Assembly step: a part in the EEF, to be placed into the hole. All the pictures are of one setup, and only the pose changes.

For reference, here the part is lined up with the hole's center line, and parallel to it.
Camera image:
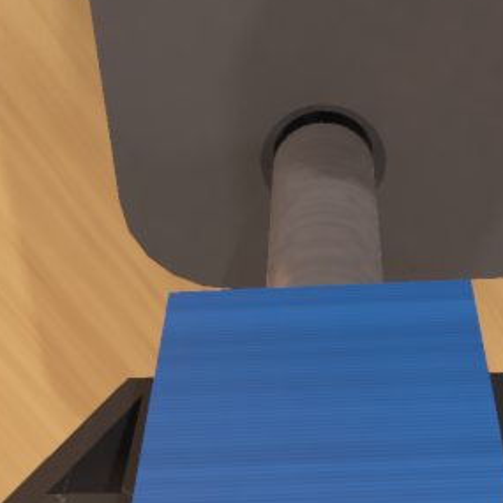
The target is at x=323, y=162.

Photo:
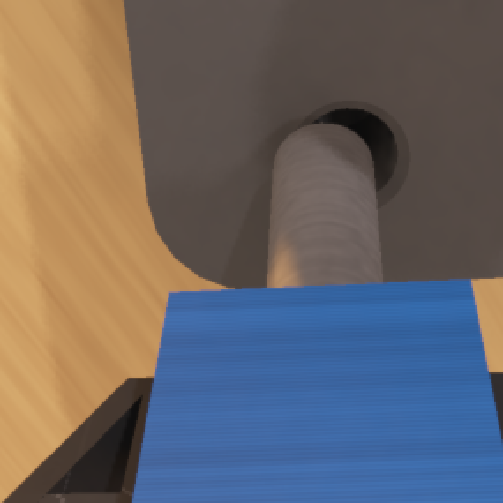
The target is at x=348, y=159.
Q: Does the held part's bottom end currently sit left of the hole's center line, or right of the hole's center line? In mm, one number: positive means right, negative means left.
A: -2.6
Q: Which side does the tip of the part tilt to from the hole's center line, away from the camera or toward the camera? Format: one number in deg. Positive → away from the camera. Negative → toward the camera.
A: -5
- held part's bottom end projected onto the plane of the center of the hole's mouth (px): x=322, y=153

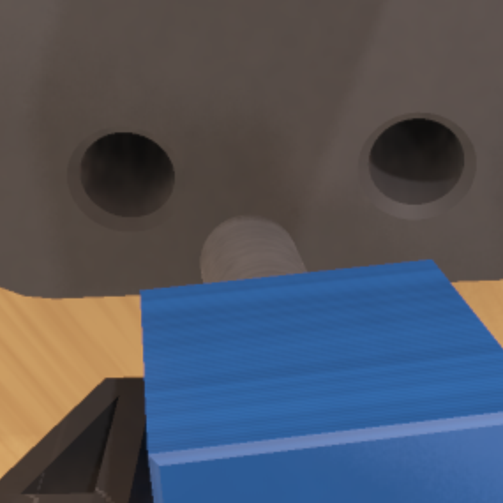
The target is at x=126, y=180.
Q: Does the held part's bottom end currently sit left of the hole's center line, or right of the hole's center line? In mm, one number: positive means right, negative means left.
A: 14.1
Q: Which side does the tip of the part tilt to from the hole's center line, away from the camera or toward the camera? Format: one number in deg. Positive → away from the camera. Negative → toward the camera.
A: 15
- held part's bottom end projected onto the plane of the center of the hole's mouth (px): x=251, y=219

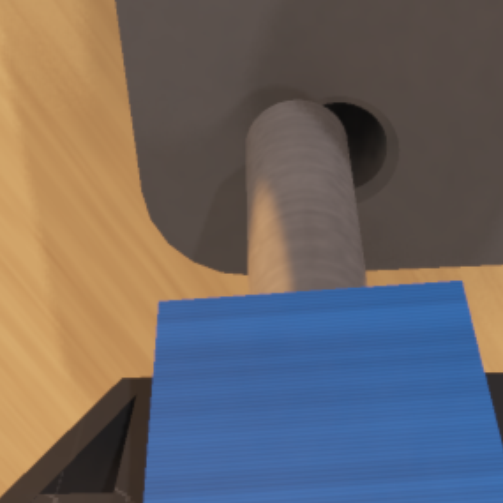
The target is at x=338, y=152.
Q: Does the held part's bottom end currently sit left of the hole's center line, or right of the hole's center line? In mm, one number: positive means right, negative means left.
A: -4.4
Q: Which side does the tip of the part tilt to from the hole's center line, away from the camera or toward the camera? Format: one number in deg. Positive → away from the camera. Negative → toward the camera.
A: -4
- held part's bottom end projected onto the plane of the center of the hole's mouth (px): x=296, y=117

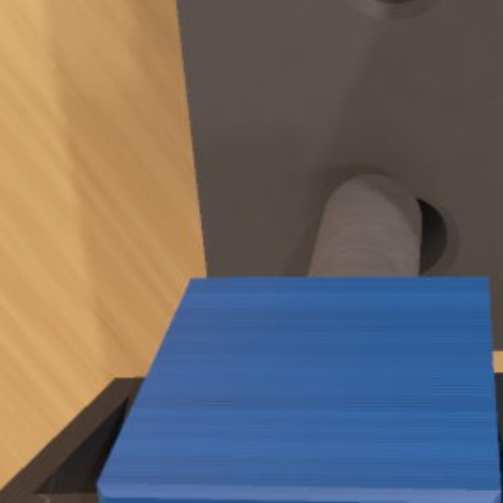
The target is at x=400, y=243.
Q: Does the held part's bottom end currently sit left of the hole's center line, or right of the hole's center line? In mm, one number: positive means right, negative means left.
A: -2.6
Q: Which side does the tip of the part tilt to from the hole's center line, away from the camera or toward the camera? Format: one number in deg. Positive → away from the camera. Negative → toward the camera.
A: 9
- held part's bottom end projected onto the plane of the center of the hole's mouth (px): x=371, y=200

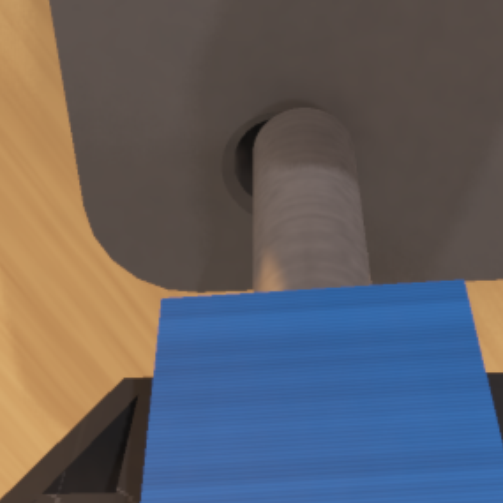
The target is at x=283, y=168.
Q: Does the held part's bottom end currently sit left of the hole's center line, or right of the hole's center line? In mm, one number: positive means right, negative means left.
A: 2.0
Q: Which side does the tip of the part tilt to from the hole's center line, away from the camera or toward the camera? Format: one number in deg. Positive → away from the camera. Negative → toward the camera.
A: -2
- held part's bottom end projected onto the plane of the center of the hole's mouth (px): x=303, y=138

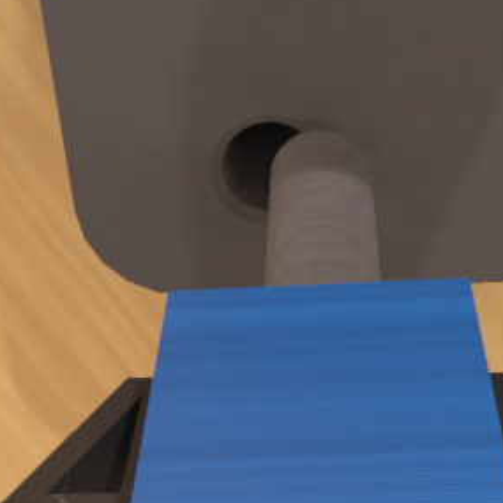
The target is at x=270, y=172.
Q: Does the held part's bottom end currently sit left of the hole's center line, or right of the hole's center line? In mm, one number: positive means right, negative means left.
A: 5.2
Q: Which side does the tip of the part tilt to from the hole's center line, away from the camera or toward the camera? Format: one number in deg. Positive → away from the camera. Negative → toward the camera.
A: 0
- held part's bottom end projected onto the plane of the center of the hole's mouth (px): x=320, y=153

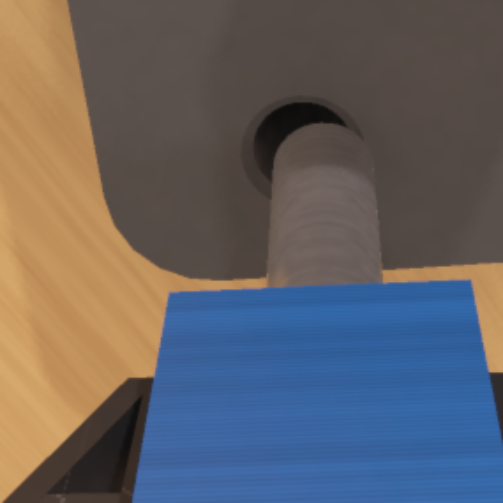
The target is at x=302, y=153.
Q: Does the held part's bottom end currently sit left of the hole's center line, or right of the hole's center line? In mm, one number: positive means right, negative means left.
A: 2.1
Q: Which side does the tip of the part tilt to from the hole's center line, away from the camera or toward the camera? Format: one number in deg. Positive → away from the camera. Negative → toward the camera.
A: 0
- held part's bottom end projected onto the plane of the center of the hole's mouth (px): x=323, y=153
